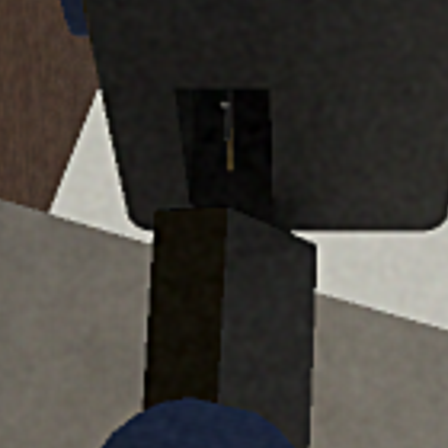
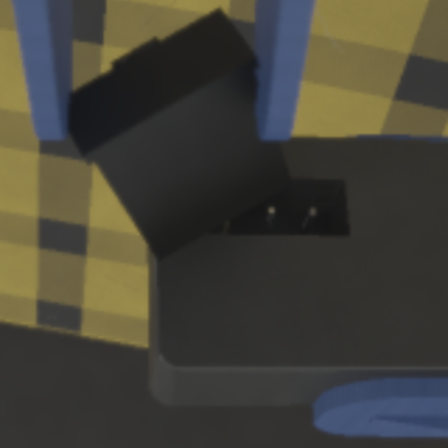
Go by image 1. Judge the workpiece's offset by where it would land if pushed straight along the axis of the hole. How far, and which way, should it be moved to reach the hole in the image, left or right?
2 mm left

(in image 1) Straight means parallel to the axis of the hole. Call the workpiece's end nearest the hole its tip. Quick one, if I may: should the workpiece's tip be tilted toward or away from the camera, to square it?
Away

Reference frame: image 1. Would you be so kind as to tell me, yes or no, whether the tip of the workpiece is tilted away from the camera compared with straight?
No

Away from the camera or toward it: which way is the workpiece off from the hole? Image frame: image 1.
away

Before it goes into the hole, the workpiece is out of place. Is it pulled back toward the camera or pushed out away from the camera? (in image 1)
Pushed out
